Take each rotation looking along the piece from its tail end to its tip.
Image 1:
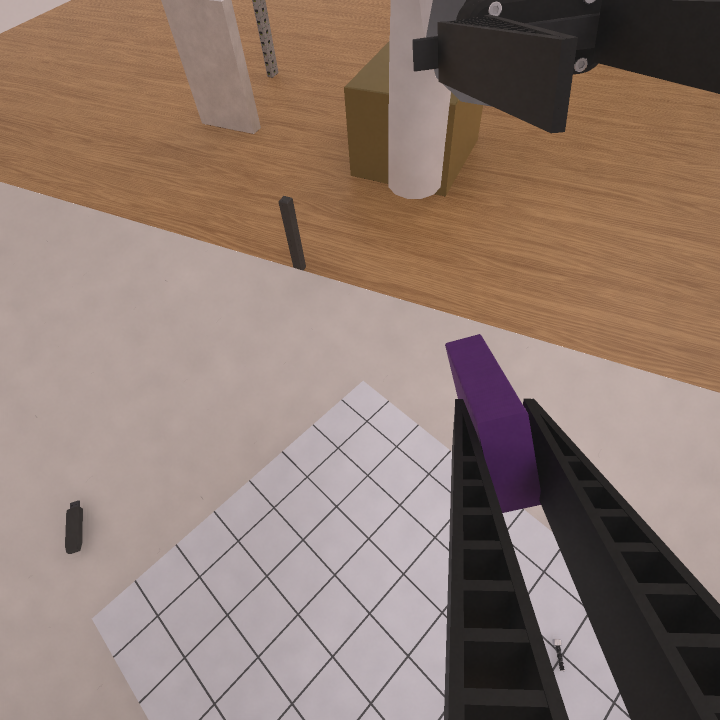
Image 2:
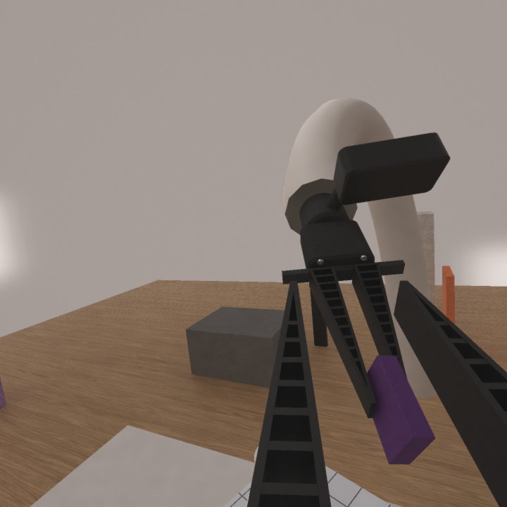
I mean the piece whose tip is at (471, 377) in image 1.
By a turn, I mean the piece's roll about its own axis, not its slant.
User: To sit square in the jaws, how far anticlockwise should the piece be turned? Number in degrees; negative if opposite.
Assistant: -15
